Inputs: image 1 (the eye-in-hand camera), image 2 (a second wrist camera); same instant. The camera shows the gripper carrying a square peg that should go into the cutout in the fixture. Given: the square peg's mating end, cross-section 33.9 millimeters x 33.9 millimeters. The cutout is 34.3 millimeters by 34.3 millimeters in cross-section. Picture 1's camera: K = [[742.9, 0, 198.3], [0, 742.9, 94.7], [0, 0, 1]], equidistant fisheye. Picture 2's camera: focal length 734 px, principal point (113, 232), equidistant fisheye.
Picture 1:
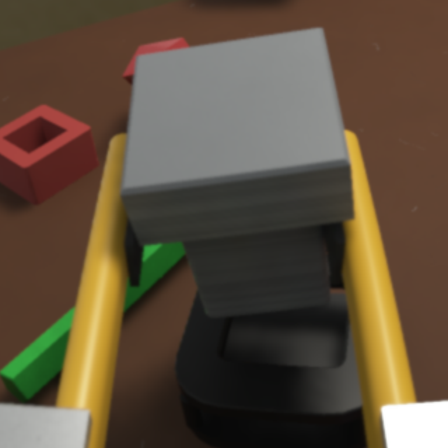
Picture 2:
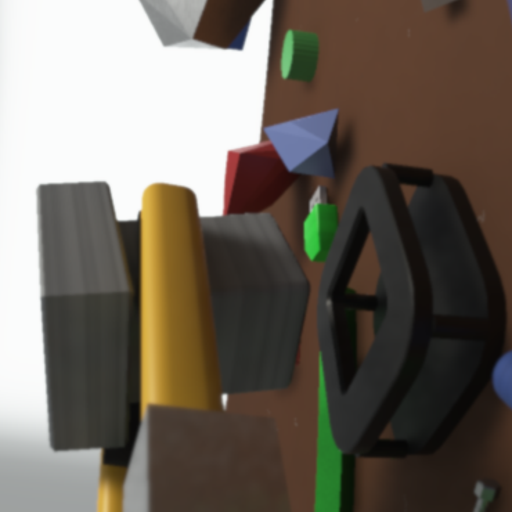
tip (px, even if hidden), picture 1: (265, 264)
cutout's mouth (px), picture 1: (287, 316)
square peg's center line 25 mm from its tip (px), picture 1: (253, 206)
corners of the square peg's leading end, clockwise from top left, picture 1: (210, 228), (315, 214), (327, 303), (210, 317)
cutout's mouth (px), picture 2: (353, 301)
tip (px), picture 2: (282, 299)
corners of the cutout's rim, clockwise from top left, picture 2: (361, 205), (387, 307), (342, 396), (326, 296)
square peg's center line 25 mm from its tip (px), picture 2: (187, 306)
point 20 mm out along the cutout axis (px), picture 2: (277, 294)
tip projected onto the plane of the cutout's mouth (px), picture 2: (344, 304)
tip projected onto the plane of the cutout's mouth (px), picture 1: (269, 305)
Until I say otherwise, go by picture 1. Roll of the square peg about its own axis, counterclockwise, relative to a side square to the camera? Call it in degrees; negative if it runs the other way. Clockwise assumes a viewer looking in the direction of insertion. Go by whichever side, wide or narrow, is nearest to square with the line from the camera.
-6.5
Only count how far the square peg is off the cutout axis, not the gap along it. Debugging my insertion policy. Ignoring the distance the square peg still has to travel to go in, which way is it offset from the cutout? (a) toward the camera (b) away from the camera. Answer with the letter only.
b
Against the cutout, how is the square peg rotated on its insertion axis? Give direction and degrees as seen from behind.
Anticlockwise 10.9°
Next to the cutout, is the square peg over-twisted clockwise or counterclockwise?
counterclockwise
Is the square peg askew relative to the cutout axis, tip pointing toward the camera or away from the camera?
away
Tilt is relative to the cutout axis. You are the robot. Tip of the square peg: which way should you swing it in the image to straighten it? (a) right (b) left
b
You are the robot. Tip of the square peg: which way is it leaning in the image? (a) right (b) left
a
